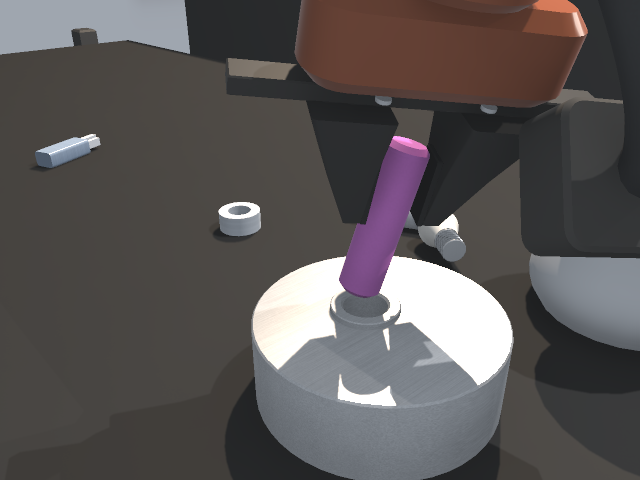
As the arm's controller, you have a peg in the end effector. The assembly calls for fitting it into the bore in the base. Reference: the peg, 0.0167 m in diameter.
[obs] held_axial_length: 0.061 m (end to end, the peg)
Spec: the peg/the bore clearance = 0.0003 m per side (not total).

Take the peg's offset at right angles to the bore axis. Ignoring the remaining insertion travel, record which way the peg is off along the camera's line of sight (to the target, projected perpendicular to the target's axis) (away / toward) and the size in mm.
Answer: Away, 5.8 mm

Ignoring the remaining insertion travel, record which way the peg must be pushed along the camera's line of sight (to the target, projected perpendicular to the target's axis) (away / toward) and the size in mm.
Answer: Toward, 5.8 mm

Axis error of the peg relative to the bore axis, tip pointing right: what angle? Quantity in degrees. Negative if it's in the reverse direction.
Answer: -16

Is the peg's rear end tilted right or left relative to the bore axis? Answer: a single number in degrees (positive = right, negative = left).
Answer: 16

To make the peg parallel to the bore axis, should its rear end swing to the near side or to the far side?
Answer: near side

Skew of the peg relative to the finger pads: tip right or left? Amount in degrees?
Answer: 9° left

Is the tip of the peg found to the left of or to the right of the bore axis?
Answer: left

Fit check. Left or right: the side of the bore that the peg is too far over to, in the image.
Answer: Left
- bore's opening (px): (365, 303)
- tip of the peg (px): (357, 288)
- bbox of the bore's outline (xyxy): [343, 291, 387, 316]
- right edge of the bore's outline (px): (388, 304)
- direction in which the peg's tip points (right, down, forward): [-0.27, 0.88, 0.40]
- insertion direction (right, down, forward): [0.01, 0.89, 0.46]
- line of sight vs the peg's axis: 63°
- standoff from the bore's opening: 2.9 mm
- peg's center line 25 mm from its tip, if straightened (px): (359, 231)
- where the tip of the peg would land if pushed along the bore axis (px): (357, 295)
